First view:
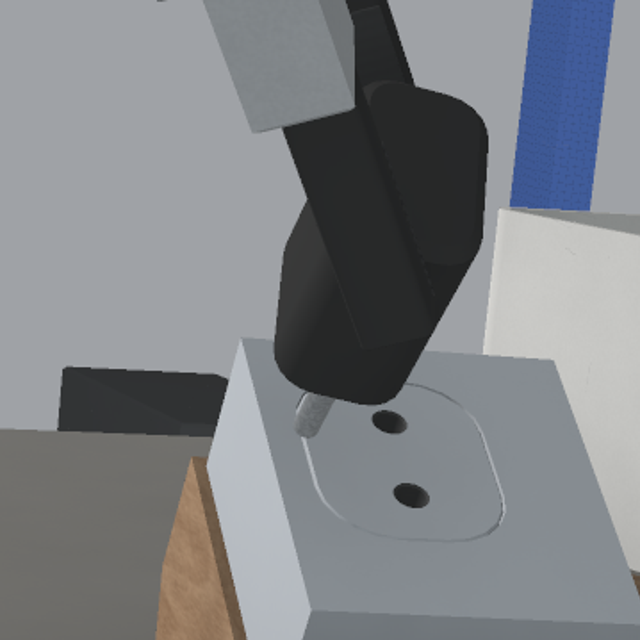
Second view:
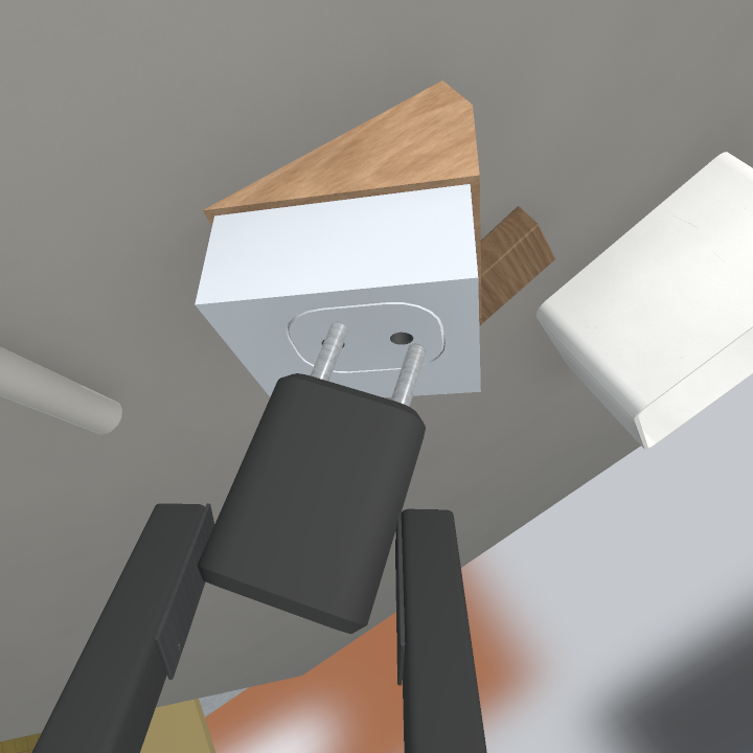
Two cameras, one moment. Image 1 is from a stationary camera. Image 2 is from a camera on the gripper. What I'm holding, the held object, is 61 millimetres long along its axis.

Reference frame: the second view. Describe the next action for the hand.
Swing the held object's back end 17° right and 4° toward the camera, pivoting on its tip. Roll it 11° counterclockwise, as seen from its back end. Shift the held object 0.003 m left and 0.018 m away from the camera. Then guide it straight in.
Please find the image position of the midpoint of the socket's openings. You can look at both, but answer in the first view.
(400, 458)
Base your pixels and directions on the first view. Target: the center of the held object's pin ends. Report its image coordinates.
(309, 382)
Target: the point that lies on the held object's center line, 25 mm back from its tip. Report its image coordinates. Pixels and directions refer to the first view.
(352, 297)
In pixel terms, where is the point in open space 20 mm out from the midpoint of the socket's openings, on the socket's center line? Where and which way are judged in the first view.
(429, 367)
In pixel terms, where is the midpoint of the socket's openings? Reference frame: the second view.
(367, 341)
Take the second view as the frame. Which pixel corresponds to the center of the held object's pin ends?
(379, 336)
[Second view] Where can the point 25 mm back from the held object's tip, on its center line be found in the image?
(343, 434)
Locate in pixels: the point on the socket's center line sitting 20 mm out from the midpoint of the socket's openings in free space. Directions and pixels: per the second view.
(364, 408)
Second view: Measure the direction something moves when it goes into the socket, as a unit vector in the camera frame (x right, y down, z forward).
[0.02, -0.88, 0.47]
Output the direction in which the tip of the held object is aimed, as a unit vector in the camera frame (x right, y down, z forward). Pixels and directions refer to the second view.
[0.31, -0.87, 0.39]
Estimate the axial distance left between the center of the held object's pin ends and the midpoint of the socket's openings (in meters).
0.010 m
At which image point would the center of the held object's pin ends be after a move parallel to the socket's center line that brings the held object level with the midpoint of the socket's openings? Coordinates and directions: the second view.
(379, 302)
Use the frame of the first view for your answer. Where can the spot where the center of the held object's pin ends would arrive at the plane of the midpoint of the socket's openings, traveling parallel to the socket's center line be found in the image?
(296, 427)
